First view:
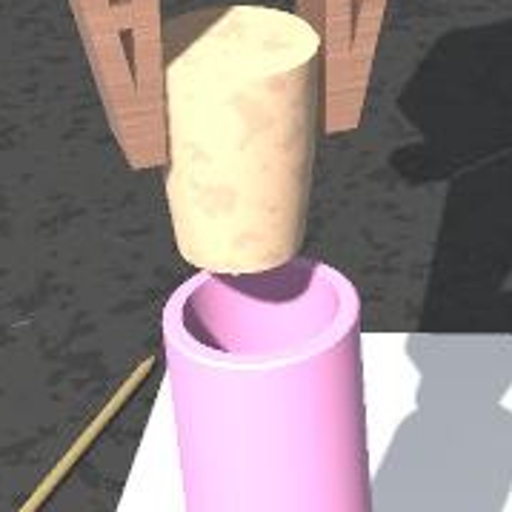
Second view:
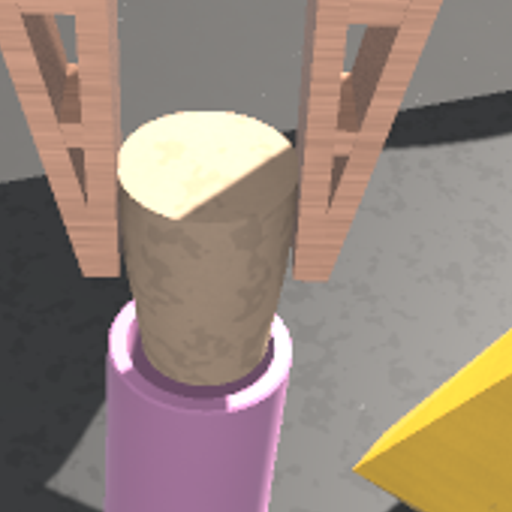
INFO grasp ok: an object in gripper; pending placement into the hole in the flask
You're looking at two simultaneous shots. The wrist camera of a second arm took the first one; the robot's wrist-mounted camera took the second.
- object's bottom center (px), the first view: (240, 239)
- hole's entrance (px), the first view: (261, 307)
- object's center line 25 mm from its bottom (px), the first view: (234, 64)
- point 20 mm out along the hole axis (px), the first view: (248, 171)
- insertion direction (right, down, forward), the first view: [0.02, 0.89, 0.46]
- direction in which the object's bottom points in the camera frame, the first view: [-0.03, 0.89, 0.45]
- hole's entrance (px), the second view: (200, 342)
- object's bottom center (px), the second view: (205, 339)
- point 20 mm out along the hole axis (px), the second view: (211, 230)
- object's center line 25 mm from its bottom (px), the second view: (208, 185)
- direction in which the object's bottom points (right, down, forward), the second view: [-0.07, 0.72, 0.69]
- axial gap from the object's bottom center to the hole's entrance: 6.8 mm
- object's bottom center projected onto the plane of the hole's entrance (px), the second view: (201, 375)
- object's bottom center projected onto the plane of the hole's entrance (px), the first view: (245, 283)

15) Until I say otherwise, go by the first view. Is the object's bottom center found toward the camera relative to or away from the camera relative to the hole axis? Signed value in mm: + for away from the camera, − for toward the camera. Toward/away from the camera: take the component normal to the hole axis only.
5.7

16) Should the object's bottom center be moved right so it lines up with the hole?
yes

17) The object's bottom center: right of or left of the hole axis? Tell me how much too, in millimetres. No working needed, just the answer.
left, 1.7 mm

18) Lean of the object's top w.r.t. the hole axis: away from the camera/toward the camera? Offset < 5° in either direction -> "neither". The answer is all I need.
neither

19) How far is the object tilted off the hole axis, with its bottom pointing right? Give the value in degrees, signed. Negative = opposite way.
-3
